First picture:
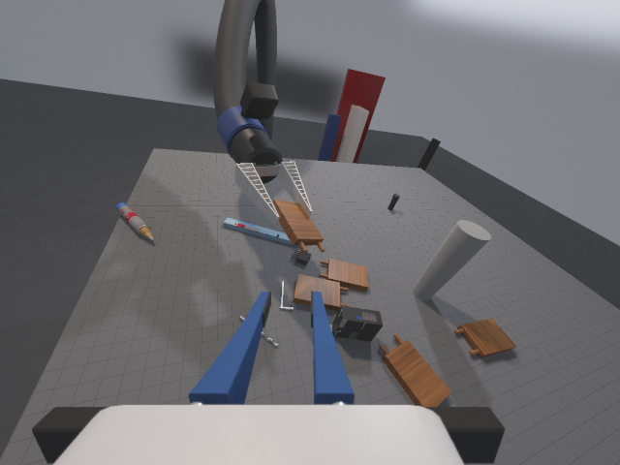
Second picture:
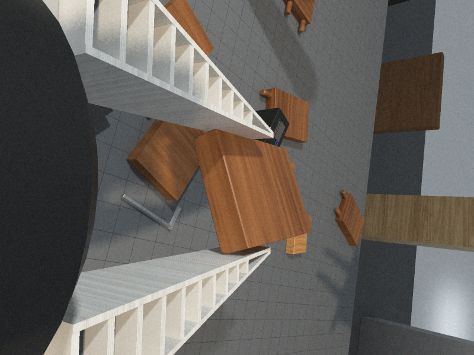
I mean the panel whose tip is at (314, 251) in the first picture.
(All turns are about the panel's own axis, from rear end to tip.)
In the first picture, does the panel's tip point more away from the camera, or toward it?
Toward
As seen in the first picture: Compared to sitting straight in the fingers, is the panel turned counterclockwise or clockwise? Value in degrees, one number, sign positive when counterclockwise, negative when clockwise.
-19
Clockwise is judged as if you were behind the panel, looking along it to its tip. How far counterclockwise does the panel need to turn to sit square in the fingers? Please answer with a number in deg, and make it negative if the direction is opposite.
-19
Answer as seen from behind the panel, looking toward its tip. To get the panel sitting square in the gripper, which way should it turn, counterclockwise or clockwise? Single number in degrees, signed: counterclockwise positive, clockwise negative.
-19
